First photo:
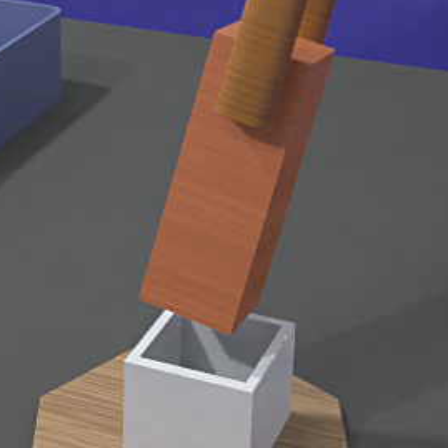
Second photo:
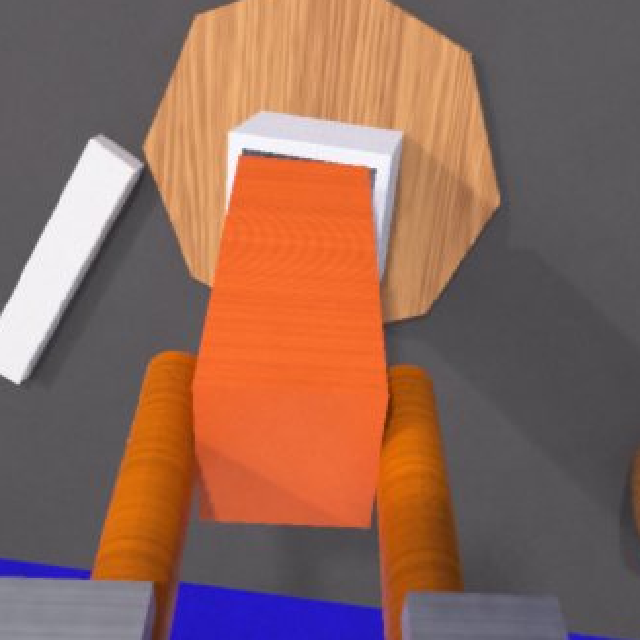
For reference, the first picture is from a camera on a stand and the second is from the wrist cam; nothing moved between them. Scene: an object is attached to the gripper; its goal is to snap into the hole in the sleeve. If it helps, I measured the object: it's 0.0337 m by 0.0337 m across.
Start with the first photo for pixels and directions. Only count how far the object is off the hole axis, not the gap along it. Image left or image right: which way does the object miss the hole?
Image left

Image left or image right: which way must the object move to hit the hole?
Image right

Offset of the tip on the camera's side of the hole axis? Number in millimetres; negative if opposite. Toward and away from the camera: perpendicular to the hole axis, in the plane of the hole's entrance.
-3.2

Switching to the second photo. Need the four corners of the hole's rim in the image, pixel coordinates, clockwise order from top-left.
[241, 147], [376, 168], [360, 297], [235, 277]

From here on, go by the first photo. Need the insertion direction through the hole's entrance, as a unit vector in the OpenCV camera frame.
[-0.04, 0.95, 0.30]

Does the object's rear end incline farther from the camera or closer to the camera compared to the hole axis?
Farther

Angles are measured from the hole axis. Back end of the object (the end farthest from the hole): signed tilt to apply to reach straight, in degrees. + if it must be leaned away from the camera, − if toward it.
-6°

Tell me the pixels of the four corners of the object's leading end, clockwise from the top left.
[138, 298], [172, 268], [258, 303], [229, 336]

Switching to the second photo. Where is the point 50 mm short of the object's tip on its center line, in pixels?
[295, 322]

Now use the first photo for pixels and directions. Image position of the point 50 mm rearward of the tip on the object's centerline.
[239, 168]

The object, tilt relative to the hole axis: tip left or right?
Left

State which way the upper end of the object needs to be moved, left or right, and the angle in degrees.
Left, 13 degrees

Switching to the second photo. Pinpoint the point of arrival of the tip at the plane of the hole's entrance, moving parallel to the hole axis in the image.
[309, 207]

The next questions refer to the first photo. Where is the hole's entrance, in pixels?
[212, 340]

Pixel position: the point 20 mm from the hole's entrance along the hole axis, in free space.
[214, 289]

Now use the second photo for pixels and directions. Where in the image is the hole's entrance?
[303, 225]

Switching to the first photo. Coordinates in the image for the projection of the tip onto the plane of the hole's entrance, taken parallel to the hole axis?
[198, 335]

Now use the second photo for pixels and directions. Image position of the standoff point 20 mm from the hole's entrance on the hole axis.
[289, 245]

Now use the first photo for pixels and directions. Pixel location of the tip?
[200, 301]

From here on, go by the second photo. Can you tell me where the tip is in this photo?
[300, 219]

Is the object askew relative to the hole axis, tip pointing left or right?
Left

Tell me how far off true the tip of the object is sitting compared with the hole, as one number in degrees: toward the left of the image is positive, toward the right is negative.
9°
